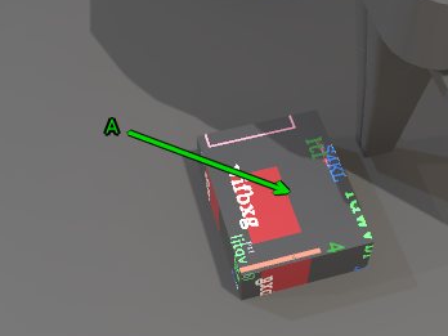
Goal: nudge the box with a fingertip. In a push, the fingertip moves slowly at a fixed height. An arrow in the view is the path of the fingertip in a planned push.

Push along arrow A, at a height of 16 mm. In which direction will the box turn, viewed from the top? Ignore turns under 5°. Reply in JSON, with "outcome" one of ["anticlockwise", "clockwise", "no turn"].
{"outcome": "clockwise"}
